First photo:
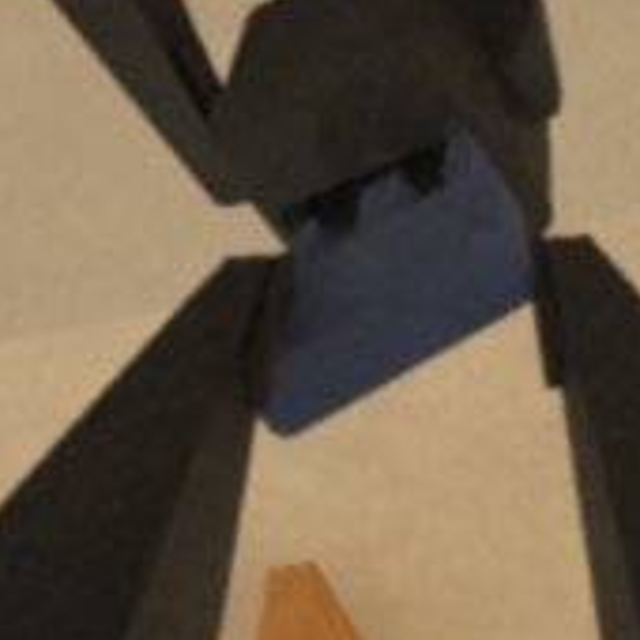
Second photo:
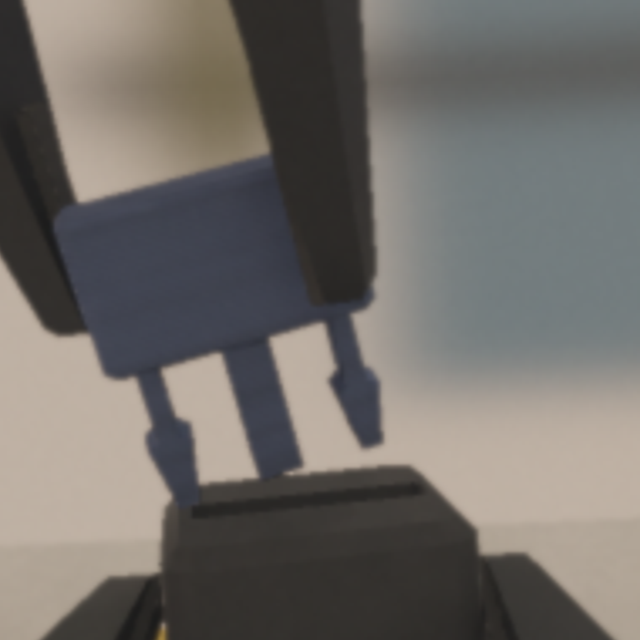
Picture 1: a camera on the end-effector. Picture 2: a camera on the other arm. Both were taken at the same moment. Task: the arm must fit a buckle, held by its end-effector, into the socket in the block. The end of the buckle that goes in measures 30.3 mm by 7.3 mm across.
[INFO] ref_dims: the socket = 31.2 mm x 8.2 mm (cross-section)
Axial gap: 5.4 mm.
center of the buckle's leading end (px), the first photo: (394, 200)
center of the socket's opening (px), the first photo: (380, 192)
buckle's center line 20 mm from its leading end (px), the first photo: (390, 264)
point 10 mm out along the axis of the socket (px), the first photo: (374, 240)
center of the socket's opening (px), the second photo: (309, 499)
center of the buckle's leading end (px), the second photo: (278, 465)
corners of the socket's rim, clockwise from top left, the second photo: (189, 505), (419, 481), (431, 494), (189, 519)
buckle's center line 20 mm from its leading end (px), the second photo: (238, 324)
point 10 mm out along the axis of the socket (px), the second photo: (304, 425)
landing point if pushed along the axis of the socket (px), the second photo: (281, 505)
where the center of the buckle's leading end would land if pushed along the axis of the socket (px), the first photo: (398, 174)

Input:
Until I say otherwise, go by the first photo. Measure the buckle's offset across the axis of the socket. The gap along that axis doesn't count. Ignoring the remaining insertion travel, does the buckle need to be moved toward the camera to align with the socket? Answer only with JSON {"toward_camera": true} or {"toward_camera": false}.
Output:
{"toward_camera": false}

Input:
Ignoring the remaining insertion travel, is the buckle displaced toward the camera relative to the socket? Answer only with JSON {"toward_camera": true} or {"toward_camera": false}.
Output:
{"toward_camera": true}

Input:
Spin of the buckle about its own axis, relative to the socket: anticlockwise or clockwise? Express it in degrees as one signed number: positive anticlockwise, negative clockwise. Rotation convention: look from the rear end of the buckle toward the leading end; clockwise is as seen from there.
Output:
2

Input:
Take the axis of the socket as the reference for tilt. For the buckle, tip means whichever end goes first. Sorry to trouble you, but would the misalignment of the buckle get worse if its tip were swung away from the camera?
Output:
Yes

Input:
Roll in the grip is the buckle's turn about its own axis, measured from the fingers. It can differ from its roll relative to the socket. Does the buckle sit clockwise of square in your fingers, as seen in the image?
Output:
No

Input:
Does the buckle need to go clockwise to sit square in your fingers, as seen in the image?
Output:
Yes

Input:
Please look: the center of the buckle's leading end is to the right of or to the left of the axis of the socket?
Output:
right

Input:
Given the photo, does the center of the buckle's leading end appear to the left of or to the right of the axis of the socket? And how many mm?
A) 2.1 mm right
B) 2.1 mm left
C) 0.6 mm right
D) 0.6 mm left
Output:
A
